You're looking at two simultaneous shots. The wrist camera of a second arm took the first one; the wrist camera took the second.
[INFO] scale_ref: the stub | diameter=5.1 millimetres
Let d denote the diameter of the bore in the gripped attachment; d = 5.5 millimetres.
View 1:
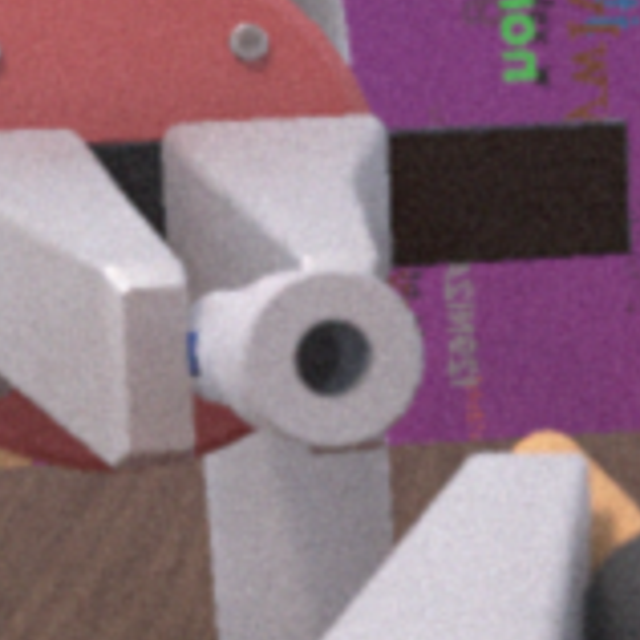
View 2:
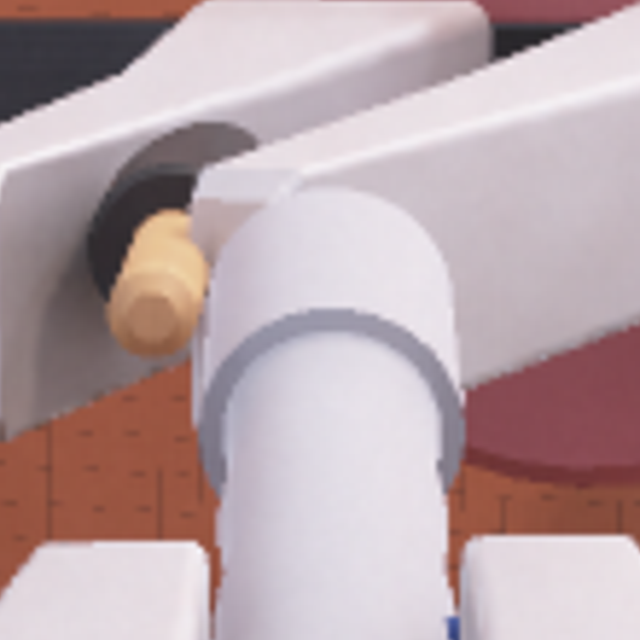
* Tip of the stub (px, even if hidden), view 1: (541, 466)
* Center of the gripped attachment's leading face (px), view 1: (334, 358)
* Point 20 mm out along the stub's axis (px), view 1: (475, 393)
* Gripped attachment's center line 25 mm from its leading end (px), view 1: (285, 353)
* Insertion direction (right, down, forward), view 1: [0.29, 0.16, -0.94]
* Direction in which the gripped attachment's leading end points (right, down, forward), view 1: [0.29, -0.04, -0.96]
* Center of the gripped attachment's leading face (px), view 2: (329, 302)
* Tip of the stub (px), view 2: (152, 316)
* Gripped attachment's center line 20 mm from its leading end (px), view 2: (332, 448)
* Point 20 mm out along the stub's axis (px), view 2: (134, 372)
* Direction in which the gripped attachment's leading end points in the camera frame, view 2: [-0.02, -0.31, 0.95]
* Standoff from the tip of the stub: 19.3 mm
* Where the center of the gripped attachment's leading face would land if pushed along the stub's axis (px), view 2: (329, 255)
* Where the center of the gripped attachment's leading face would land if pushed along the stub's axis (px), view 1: (383, 427)
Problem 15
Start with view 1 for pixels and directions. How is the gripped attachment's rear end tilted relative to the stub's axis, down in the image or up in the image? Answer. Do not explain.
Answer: Down
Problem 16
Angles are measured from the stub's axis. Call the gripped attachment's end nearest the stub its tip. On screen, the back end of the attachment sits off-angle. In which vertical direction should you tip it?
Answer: Up
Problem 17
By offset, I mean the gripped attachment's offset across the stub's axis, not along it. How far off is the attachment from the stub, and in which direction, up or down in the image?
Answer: 3.3 mm up
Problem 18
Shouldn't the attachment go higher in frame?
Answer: No
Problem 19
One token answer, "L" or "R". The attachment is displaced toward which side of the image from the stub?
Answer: L
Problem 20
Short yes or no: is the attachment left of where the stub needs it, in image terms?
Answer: Yes
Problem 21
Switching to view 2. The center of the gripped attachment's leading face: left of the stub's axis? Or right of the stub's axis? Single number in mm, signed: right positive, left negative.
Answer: 9.9
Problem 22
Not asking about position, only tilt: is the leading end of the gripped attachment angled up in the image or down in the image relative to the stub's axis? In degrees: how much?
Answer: 12° up
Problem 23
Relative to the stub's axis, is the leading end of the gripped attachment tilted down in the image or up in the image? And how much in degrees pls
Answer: 12° up
